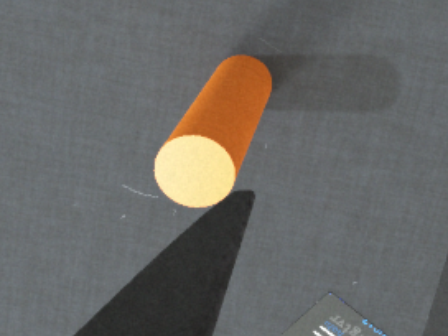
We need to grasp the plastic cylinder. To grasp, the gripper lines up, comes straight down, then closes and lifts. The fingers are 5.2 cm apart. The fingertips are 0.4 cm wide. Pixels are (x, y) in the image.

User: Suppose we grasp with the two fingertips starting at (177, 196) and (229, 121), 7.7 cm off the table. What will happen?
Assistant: A finger hits the plastic cylinder on the way in.
